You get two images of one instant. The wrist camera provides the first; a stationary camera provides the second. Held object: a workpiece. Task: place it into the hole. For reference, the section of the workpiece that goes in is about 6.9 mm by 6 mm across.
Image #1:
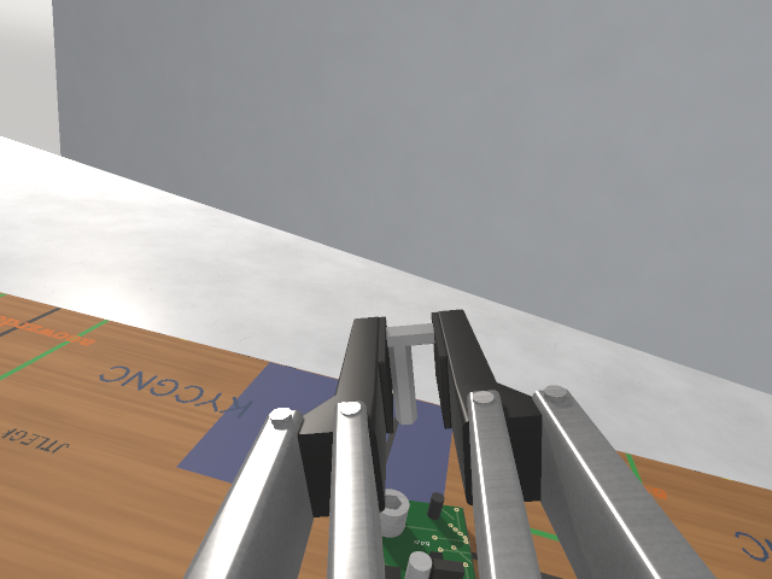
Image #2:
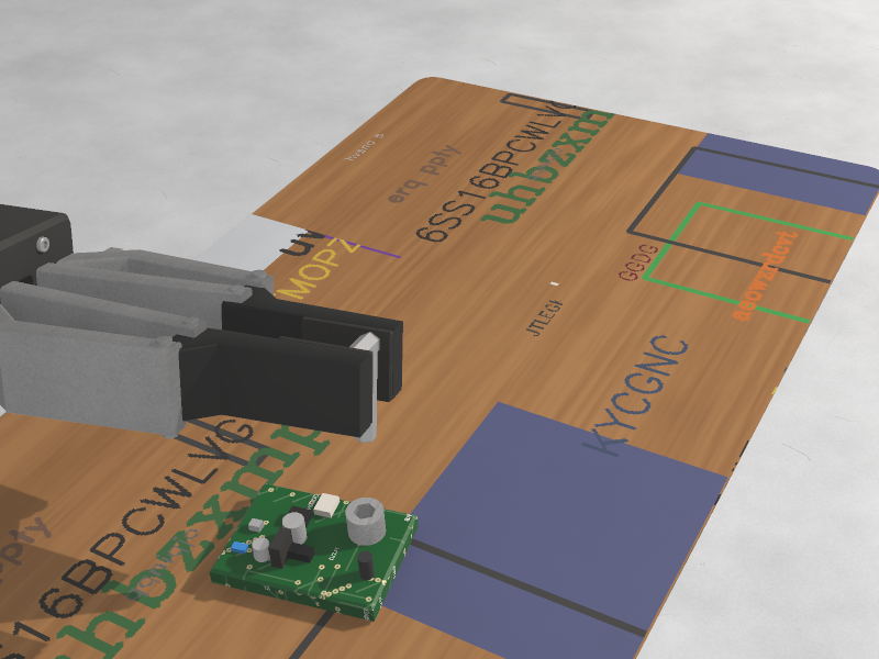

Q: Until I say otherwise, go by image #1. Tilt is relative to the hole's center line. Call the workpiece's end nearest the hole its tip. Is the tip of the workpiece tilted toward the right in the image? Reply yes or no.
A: yes
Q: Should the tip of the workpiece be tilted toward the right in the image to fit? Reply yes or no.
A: no
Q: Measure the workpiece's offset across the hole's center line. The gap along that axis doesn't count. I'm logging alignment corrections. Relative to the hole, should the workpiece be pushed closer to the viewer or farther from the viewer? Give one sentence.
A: It should be pushed closer to the viewer.
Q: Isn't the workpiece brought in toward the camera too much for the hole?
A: No
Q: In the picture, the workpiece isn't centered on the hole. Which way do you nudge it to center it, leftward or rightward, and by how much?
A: Rightward, 1 mm
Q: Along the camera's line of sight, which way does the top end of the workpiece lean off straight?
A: Toward the camera
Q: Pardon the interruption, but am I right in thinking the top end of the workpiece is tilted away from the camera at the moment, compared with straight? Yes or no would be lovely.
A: No
